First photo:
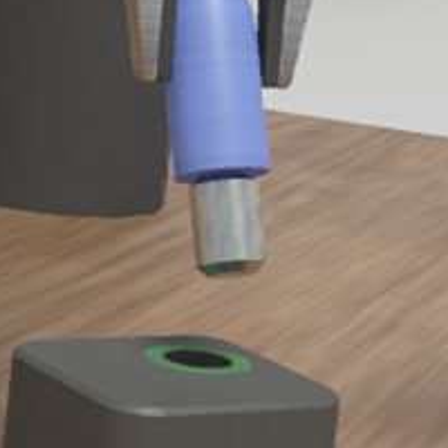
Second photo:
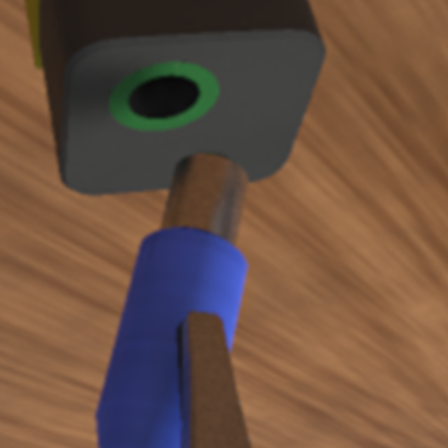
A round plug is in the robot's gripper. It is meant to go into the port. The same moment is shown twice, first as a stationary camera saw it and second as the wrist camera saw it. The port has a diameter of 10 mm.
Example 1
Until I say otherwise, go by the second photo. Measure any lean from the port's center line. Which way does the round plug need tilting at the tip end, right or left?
Left

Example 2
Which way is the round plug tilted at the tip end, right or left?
Right

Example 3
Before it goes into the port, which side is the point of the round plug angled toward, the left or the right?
It's angled toward the right.

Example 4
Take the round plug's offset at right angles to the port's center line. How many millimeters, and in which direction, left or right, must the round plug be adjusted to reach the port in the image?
4.2 mm, left

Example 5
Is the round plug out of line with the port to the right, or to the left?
right

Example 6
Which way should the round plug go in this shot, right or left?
It should go left.
